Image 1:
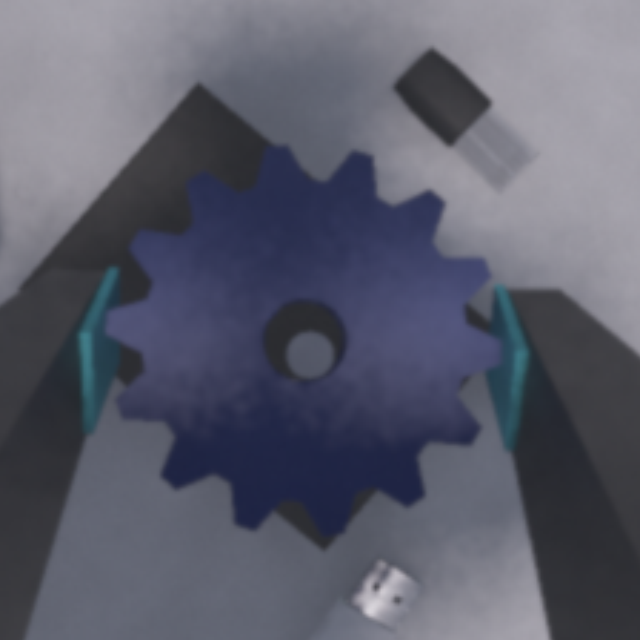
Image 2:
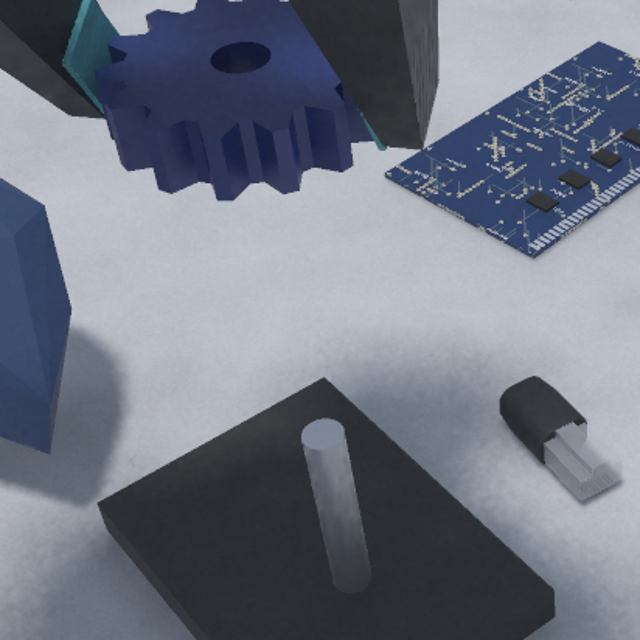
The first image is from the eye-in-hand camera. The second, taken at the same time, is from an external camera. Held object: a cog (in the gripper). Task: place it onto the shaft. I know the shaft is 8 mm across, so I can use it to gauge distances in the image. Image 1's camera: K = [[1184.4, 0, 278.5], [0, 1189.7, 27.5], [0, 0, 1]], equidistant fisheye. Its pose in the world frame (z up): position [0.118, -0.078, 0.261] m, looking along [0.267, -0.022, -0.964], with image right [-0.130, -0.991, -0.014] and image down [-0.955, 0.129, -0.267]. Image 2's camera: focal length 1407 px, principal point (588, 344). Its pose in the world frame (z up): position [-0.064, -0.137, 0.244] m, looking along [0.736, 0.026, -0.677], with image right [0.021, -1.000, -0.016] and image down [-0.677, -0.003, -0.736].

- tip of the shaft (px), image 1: (310, 355)
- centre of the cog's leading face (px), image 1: (302, 341)
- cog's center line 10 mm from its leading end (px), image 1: (304, 340)
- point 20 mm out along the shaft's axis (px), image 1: (311, 355)
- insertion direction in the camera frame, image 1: [0.01, 0.27, 0.96]
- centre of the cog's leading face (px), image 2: (252, 118)
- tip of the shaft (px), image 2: (322, 434)
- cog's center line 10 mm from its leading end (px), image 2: (241, 62)
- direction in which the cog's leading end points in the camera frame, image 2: [0.00, 0.73, 0.68]
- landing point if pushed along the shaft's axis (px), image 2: (317, 425)
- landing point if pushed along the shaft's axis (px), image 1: (300, 343)

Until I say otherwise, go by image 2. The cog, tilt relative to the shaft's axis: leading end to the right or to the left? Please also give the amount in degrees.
left, 1 deg

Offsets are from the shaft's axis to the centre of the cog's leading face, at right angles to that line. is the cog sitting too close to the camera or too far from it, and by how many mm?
too far from the camera, 2.5 mm

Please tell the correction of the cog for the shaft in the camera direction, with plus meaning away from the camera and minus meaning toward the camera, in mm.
-2.5 mm

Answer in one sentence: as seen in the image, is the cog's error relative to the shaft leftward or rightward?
Its error is leftward.

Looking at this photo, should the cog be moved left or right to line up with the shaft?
It should be moved right.

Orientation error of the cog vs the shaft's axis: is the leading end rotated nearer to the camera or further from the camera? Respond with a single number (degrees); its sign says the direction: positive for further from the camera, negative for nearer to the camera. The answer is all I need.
1
